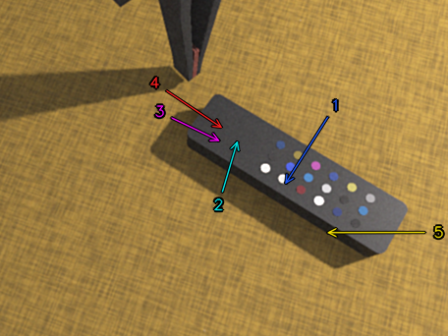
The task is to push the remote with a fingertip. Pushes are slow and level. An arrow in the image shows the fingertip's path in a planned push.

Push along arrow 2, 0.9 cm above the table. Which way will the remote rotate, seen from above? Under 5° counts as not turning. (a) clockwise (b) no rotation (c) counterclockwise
a
